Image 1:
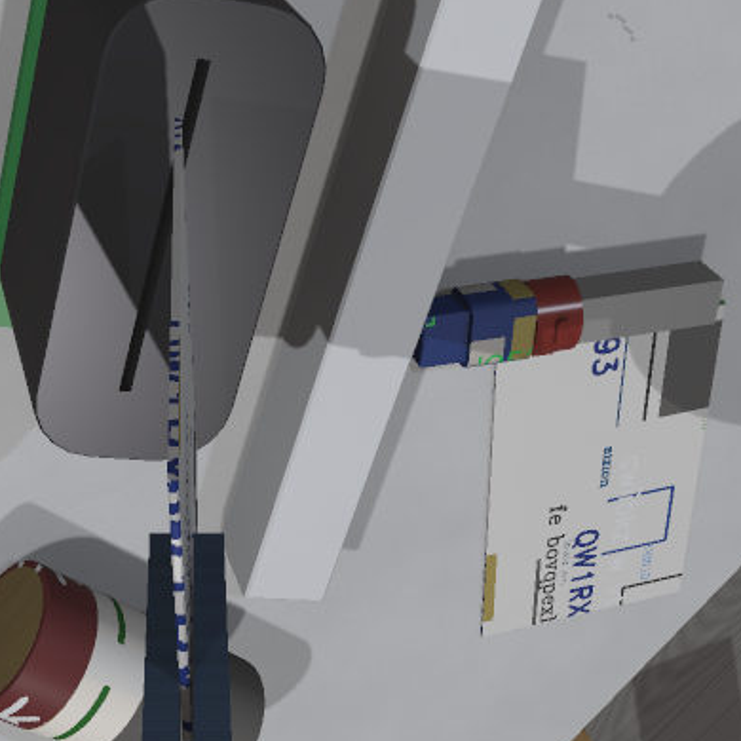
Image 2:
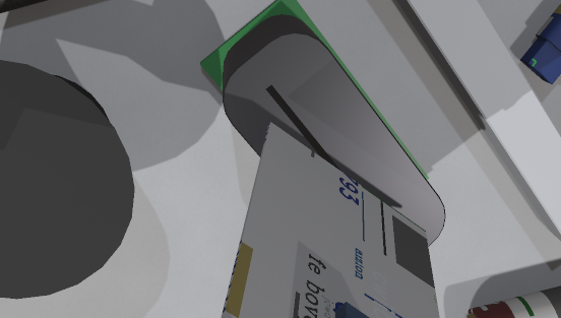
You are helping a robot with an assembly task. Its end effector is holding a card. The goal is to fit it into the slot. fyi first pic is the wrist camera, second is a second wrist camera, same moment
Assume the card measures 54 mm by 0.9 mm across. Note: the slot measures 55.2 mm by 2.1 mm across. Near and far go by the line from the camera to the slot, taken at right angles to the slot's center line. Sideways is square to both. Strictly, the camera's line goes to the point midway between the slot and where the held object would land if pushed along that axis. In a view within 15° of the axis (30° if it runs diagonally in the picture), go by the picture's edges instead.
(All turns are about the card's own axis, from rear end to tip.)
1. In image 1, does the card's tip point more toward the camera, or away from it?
Away
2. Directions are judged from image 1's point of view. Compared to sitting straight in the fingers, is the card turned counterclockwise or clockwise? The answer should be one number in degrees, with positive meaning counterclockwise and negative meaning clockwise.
+2
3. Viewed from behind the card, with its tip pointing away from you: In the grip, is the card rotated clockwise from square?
No
